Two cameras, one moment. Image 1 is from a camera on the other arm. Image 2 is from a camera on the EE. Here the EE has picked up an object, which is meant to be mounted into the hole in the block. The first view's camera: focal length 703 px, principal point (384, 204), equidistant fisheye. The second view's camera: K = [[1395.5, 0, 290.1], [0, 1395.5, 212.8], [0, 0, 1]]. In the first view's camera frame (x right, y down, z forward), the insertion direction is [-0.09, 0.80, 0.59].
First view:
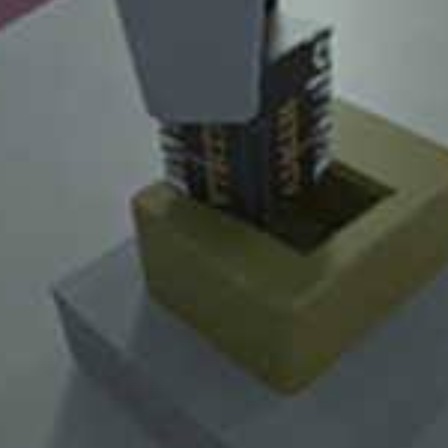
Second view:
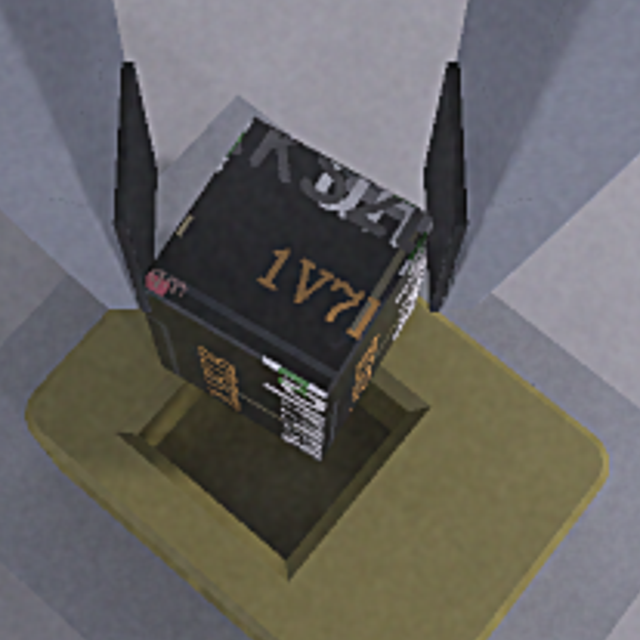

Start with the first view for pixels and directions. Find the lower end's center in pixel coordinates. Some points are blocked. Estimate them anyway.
(249, 178)
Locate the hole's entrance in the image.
(300, 192)
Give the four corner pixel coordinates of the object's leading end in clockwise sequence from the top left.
(170, 188), (240, 136), (327, 168), (260, 228)
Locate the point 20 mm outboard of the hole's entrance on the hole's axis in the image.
(302, 107)
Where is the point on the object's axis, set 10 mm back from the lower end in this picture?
(246, 137)
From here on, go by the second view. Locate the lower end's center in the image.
(289, 337)
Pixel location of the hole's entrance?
(274, 419)
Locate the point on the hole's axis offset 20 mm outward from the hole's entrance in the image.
(276, 385)
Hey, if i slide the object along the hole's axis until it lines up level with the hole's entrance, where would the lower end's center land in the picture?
(288, 340)
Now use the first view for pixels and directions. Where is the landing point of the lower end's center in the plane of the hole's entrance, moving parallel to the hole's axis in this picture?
(249, 184)
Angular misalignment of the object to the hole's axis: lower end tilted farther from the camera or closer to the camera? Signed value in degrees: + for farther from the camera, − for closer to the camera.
+1
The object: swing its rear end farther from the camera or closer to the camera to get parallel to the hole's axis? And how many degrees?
Farther, 1°
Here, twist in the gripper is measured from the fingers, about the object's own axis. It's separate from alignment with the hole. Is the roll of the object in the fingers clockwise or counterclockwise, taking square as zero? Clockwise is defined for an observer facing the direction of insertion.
Clockwise
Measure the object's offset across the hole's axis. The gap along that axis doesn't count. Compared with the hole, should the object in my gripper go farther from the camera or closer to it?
It should go closer to the camera.
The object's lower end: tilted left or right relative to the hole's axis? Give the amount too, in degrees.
Right, 2°
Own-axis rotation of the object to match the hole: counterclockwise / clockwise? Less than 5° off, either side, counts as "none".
Clockwise
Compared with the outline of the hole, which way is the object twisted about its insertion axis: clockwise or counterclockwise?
It's twisted counterclockwise.
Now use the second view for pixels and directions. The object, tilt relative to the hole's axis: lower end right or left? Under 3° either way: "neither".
neither
